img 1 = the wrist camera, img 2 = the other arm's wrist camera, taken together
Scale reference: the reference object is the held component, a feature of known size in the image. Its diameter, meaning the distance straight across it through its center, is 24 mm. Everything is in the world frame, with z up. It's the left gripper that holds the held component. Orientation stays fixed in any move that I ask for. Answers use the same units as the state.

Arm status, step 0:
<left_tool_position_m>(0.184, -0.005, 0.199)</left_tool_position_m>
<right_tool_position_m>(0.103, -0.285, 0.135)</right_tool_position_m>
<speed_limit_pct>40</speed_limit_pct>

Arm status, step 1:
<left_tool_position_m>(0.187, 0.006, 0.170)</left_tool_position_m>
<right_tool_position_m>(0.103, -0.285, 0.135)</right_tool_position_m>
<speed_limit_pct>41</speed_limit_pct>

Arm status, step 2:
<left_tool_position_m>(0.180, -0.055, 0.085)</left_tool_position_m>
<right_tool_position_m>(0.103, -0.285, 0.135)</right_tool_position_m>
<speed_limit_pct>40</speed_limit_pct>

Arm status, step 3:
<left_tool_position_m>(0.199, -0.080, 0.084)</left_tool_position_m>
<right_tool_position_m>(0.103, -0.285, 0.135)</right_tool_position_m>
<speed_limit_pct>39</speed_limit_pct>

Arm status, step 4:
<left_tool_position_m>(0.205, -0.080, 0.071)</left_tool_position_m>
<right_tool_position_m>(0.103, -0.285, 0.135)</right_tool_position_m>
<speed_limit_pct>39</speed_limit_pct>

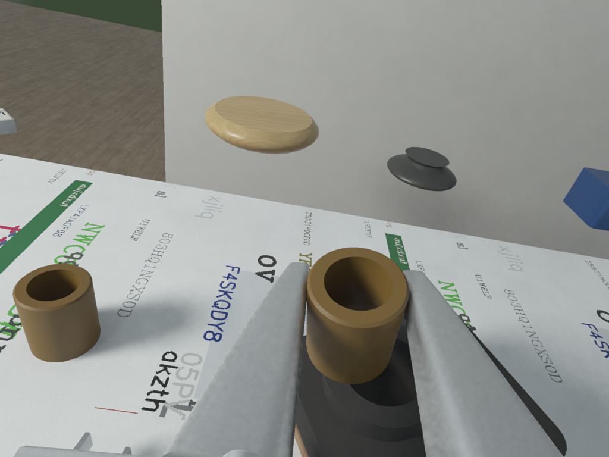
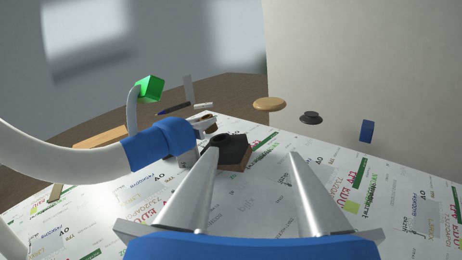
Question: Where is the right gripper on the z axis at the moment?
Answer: 0.135

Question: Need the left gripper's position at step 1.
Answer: (0.187, 0.006, 0.170)
